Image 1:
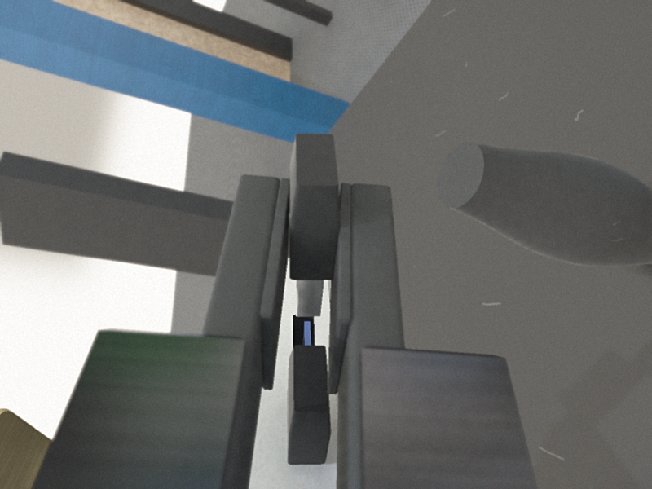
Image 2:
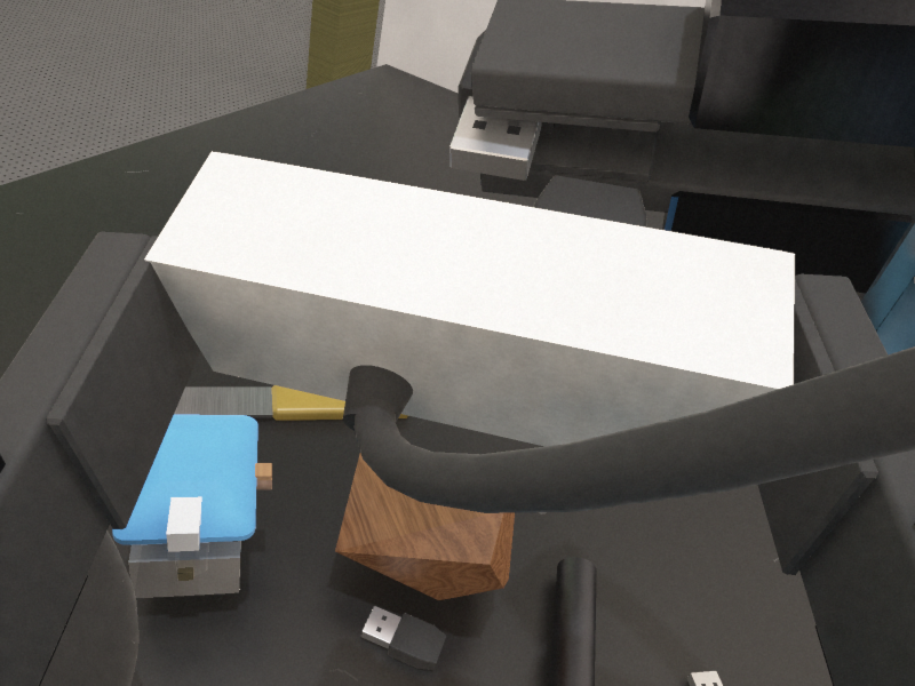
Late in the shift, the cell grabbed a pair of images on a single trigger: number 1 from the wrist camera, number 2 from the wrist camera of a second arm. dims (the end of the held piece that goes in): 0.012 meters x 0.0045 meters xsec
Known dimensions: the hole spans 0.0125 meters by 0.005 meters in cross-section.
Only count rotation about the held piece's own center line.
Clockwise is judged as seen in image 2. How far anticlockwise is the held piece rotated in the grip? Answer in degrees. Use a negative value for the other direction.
-5

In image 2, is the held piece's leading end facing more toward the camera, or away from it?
toward
